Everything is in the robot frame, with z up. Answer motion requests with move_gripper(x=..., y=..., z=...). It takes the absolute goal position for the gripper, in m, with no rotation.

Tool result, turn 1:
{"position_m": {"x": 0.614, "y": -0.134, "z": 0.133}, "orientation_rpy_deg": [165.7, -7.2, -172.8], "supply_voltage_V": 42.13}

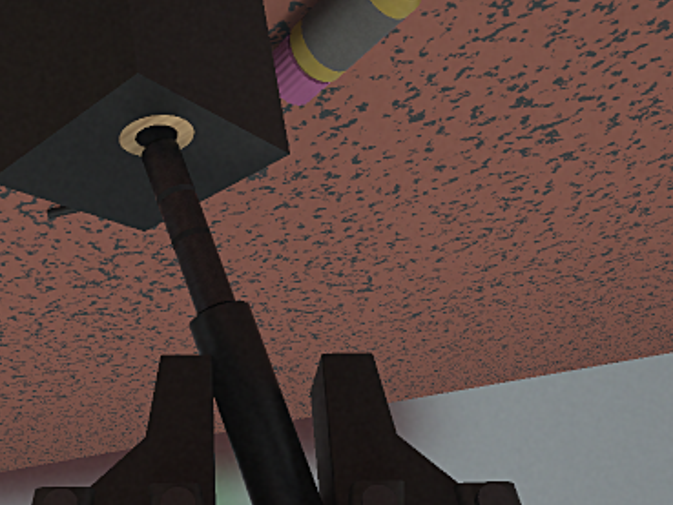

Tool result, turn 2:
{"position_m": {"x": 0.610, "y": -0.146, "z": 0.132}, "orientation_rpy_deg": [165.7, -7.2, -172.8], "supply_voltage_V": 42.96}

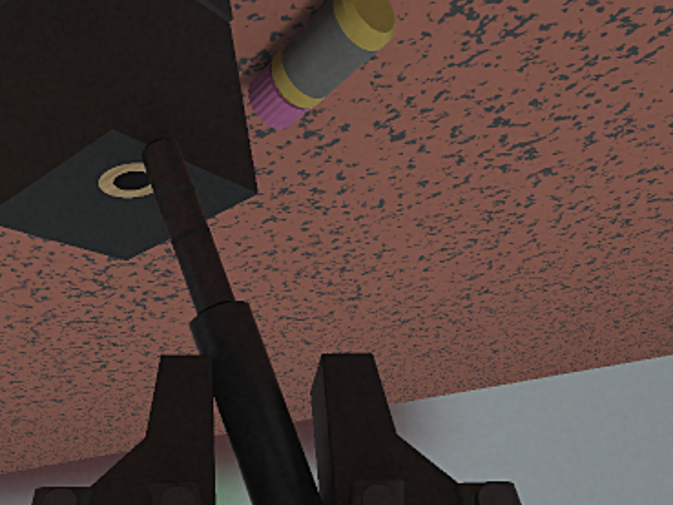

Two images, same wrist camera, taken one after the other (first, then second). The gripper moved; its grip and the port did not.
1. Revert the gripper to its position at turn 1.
move_gripper(x=0.614, y=-0.134, z=0.133)

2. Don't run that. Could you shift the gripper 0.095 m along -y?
move_gripper(x=0.610, y=-0.241, z=0.132)
